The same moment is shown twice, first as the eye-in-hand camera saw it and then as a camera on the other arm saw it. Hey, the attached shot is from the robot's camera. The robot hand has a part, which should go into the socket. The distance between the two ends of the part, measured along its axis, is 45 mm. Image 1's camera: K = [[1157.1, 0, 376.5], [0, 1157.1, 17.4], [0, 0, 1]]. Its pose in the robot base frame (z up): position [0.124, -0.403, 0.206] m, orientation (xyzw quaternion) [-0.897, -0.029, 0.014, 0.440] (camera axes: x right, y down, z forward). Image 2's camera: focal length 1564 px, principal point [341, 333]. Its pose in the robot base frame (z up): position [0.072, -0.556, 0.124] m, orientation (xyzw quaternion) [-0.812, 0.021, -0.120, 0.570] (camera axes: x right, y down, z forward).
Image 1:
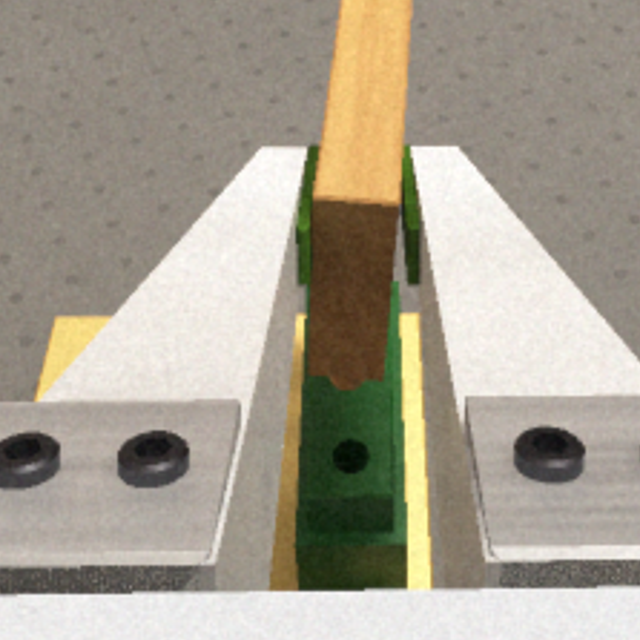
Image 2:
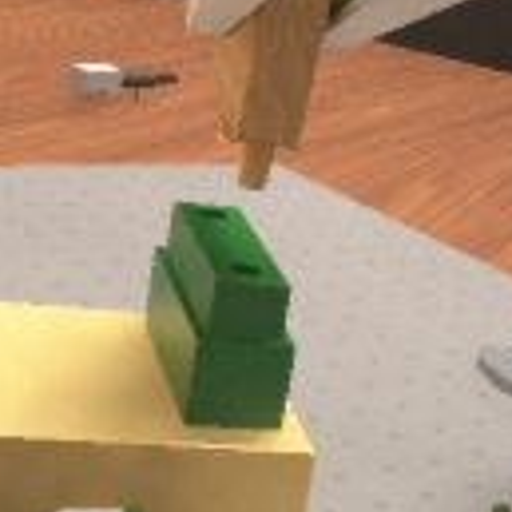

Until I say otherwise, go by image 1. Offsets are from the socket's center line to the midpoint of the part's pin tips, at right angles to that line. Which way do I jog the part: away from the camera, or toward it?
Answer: toward
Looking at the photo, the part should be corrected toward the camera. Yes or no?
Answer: Yes
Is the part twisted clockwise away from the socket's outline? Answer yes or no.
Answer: Yes
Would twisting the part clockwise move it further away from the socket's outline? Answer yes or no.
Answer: Yes
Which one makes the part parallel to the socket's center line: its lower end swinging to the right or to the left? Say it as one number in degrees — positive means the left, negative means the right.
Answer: -3
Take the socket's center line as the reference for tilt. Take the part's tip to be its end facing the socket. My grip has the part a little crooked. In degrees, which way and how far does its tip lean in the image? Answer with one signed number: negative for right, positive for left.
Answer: 3°
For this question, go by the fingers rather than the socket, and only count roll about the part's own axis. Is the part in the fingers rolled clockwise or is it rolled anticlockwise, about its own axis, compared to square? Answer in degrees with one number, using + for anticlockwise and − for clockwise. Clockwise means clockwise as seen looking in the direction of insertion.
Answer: -4
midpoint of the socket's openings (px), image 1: [351, 363]
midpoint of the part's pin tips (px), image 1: [355, 288]
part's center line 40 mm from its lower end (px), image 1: [367, 101]
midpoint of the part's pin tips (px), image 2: [239, 162]
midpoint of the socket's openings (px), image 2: [228, 240]
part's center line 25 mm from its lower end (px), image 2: [268, 24]
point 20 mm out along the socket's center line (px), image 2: [245, 131]
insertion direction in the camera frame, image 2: [-0.17, 0.93, 0.32]
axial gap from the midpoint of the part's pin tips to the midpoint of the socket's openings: 13 mm
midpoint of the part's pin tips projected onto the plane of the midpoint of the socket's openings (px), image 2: [228, 233]
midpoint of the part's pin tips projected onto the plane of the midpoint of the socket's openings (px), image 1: [356, 340]
